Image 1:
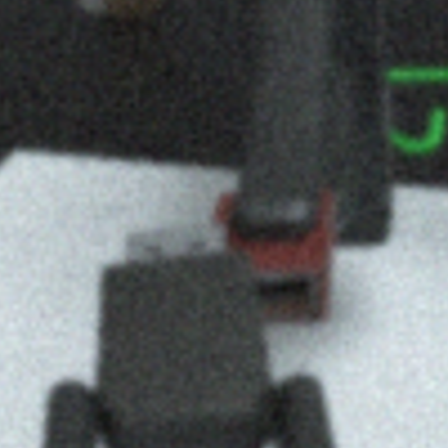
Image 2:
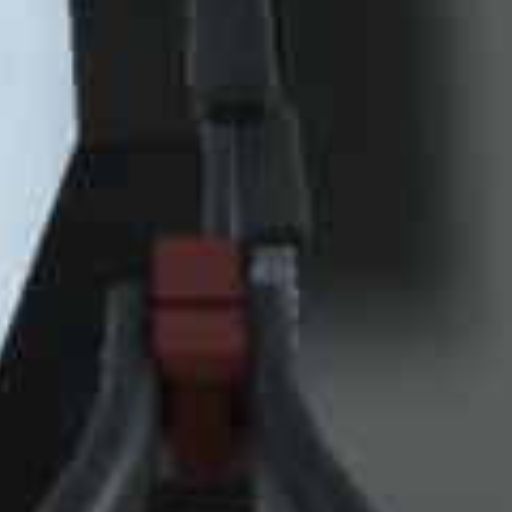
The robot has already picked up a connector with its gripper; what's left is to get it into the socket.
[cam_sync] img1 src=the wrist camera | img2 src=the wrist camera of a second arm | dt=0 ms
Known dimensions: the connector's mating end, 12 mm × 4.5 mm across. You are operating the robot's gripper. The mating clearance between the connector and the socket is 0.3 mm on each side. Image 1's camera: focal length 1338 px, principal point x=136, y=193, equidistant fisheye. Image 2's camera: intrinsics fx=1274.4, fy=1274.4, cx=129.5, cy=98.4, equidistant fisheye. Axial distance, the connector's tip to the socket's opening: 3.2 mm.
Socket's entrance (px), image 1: x=263, y=296
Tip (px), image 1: x=175, y=243
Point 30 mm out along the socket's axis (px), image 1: x=236, y=433
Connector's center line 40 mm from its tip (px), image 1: x=186, y=423
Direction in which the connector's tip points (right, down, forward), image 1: [0.00, -0.41, 0.91]
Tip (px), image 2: x=276, y=349
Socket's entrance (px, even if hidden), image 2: x=195, y=296
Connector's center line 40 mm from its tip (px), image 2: x=260, y=149
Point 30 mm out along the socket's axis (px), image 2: x=190, y=174
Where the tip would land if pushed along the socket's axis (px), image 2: x=278, y=365
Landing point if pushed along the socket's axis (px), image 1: x=179, y=231
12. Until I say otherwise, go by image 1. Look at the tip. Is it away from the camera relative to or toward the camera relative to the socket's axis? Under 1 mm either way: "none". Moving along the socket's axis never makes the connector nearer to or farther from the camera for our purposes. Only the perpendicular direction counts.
Toward
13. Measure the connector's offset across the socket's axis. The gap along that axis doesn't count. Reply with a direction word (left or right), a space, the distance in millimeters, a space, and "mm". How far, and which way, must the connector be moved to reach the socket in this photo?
right 12 mm
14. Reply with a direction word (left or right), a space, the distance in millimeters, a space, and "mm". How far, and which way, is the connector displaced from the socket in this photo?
left 12 mm
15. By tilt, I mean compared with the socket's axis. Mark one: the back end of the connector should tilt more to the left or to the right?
left
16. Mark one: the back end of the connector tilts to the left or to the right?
right
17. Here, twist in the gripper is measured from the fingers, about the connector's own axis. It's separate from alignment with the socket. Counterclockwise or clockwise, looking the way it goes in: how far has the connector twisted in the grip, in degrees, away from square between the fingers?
counterclockwise, 5 degrees
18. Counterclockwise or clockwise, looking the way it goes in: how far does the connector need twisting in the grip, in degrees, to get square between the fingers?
clockwise, 5 degrees
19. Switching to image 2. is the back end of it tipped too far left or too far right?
right
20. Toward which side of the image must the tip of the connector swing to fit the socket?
Right
